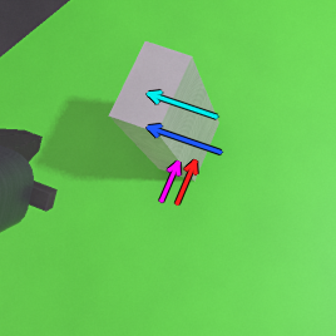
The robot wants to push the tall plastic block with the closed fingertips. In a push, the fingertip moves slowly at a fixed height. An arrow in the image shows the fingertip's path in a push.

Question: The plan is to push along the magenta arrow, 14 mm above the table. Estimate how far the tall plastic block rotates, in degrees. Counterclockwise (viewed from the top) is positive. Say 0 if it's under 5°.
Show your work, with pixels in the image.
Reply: The push goes from (161, 200) to (177, 163).
In the image, it goes mostly up.
The center of mass is at (173, 119). Projected to the push's height, it's at (185, 140).
The push's line passes through the center of mass.
Pushing up, through the center of mass, slides it with almost no turn.
Answer: 0
